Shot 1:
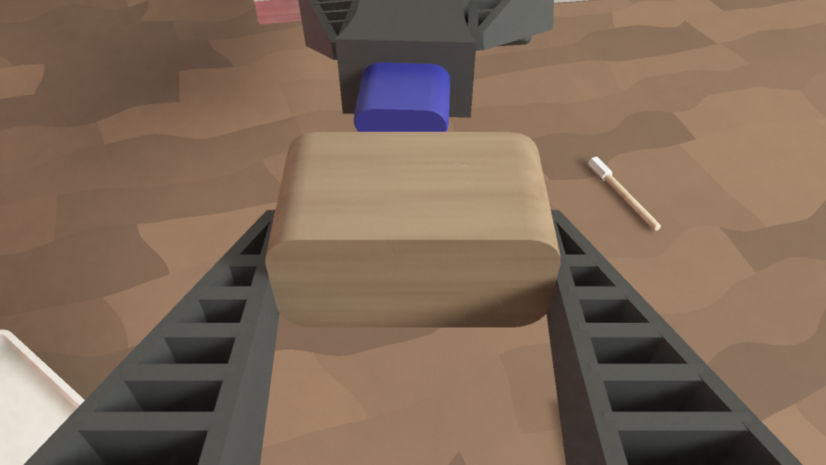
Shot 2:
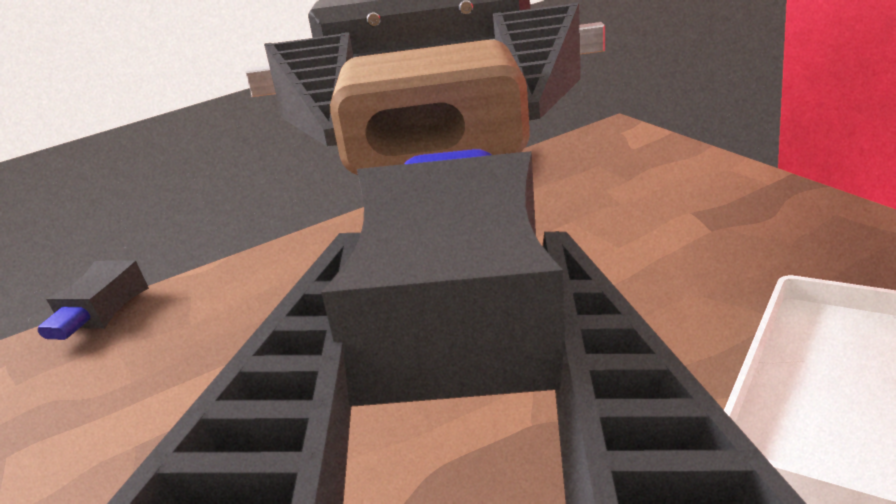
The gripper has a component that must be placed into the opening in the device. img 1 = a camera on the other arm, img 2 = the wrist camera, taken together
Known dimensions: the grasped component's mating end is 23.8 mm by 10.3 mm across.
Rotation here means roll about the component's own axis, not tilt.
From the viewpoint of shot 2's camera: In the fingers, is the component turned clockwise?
No
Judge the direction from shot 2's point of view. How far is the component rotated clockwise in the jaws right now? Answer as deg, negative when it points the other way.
-6
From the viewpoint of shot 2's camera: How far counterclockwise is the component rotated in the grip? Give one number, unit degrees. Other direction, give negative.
6
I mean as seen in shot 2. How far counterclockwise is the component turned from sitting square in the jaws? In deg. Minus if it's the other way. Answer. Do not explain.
6
